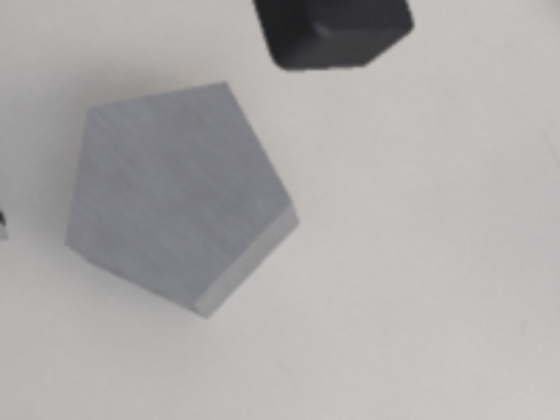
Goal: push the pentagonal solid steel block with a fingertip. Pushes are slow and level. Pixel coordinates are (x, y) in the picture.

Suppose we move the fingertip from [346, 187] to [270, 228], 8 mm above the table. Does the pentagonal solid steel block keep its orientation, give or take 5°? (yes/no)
no
